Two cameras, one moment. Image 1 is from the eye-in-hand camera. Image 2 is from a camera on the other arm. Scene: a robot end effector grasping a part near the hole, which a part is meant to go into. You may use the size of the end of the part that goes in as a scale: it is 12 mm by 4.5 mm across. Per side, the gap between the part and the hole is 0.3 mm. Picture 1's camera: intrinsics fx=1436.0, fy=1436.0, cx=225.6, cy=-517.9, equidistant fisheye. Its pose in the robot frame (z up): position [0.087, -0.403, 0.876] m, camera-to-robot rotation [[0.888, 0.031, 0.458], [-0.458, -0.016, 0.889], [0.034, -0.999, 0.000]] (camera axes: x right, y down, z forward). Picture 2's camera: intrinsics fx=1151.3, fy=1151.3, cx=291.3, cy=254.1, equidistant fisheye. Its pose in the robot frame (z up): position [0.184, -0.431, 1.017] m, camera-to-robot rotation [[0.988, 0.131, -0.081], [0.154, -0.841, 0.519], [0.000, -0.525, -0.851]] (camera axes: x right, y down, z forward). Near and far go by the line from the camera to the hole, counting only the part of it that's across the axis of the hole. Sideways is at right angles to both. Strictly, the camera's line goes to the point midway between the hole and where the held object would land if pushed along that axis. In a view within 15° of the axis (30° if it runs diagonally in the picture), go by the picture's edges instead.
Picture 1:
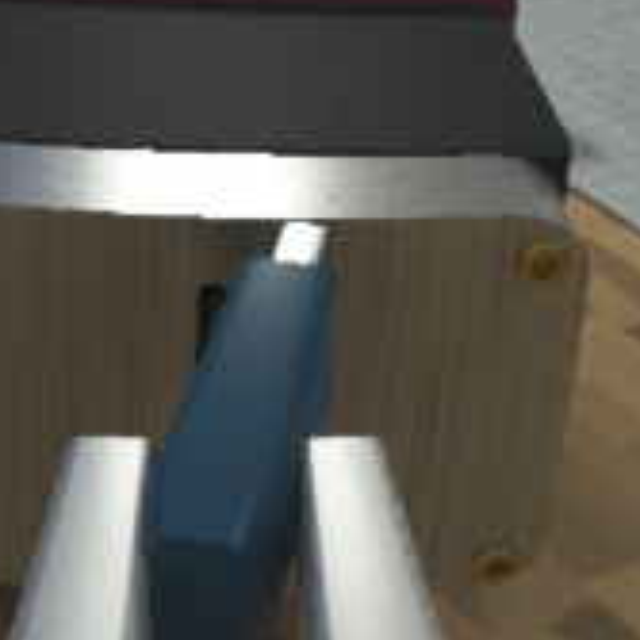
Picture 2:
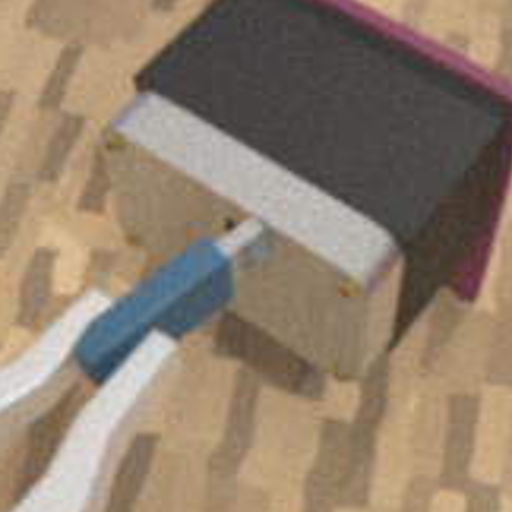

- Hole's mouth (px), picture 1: [222, 334]
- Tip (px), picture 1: [305, 273]
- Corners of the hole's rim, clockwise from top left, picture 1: [198, 283], [249, 285], [244, 381], [195, 380]
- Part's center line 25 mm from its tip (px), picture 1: [261, 414]
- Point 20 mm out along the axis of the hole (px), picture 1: [221, 449]
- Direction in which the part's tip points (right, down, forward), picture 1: [0.20, 0.01, 0.98]
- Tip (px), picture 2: [260, 236]
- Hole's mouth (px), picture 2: [235, 236]
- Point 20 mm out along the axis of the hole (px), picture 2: [181, 295]
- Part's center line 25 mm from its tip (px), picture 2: [175, 300]
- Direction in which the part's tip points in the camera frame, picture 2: [0.74, -0.57, 0.36]
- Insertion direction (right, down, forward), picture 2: [0.59, -0.69, 0.42]
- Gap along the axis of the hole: 0.1 cm
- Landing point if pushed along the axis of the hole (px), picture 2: [261, 234]
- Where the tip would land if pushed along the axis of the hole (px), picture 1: [305, 270]
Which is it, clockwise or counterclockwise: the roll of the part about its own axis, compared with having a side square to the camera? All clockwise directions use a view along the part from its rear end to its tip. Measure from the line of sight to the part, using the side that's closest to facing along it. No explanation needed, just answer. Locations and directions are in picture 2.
Counterclockwise
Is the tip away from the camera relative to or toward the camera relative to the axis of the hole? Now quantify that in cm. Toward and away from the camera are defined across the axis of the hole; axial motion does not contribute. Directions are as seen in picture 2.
1.1 cm toward
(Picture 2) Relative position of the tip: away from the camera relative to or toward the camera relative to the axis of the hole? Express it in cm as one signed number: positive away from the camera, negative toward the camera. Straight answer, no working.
-1.1
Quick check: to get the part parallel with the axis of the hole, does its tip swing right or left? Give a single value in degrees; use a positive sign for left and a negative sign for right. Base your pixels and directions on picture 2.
11
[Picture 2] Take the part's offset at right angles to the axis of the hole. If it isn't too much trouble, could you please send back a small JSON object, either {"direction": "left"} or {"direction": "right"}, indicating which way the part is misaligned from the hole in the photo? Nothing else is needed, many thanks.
{"direction": "right"}
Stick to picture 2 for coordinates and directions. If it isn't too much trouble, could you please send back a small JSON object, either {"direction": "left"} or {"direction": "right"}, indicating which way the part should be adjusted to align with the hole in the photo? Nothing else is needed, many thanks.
{"direction": "left"}
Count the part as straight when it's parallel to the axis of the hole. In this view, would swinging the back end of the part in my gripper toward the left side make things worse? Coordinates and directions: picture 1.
Yes
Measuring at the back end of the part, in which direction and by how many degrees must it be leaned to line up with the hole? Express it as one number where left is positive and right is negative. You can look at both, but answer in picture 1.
-11°
